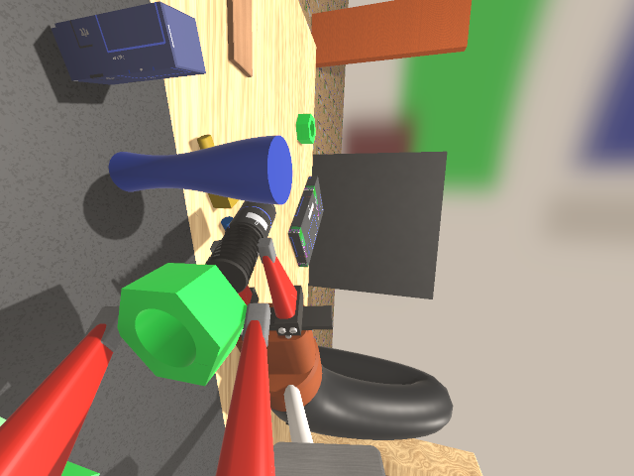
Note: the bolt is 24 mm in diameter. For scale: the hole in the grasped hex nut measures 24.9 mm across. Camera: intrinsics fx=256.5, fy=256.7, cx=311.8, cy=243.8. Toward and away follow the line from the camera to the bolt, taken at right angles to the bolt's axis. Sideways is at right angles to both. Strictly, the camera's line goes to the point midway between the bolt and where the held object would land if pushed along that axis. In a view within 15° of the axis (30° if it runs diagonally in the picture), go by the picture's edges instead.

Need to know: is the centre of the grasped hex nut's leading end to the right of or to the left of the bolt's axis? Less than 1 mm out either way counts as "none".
Left

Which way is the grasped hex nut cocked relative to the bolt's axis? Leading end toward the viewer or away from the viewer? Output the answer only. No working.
Away

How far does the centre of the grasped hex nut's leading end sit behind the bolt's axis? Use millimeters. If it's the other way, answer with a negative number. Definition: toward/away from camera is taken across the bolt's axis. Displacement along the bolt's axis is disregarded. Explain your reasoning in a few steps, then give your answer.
Leading end at [203, 305], bolt at [224, 278]
Gap along the axis ≈ 22.8 mm
Pushed straight on, it lands at [222, 270]
Its miss has a component of 6.0 px toward the viewer
Scale that way ≈ 1.48 px/mm
Offset = 6.0 / 1.48 = 4.1 mm
=> -4.1

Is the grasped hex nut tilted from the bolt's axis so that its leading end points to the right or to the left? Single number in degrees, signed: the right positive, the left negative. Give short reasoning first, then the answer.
Leading end at [203, 305]
20 mm back along its center line: [165, 338]
If it were straight, that would be at [180, 347]
The difference has a component of 17.0 px to the left
At about 3.02 px/mm, that's 17.0 / 3.02 = 5.6 mm
Its back end leans asin(5.6 / 20) = 16° that way, so its leading end points to the right
=> 16
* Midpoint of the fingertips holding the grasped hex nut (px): [189, 310]
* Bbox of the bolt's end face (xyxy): [202, 261, 245, 294]
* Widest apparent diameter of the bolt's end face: 45 px
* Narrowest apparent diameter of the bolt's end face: 31 px
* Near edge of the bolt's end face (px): [232, 264]
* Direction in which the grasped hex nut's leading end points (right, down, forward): [0.27, -0.36, 0.89]
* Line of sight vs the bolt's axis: 45 degrees
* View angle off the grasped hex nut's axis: 51 degrees
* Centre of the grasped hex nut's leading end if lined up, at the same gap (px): [206, 313]
